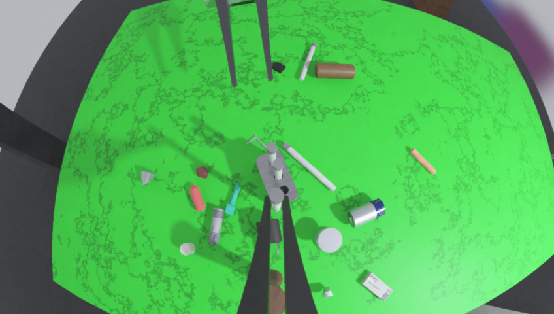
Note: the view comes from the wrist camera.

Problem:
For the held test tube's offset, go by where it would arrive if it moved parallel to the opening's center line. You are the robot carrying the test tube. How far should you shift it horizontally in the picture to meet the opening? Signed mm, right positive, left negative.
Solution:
+8.9 mm
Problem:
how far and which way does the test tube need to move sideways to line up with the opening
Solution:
8.9 mm right
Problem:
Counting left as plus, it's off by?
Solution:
8.9 mm
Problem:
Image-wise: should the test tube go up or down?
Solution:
Up
